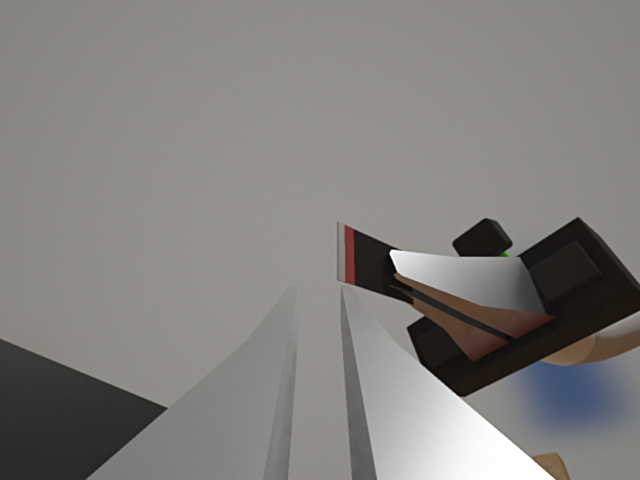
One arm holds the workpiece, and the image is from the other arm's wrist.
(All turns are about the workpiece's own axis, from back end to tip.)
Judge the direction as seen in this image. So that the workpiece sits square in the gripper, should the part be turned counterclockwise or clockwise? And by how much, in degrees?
counterclockwise, 20°
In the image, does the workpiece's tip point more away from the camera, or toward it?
toward
